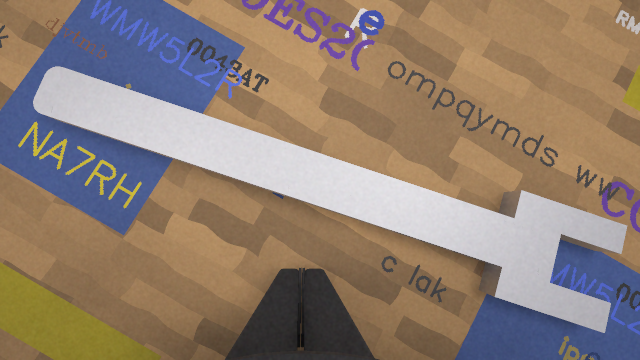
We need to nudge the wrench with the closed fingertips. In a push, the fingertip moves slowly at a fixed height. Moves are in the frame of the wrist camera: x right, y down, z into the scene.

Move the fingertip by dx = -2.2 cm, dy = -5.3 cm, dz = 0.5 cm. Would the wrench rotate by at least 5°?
Yes
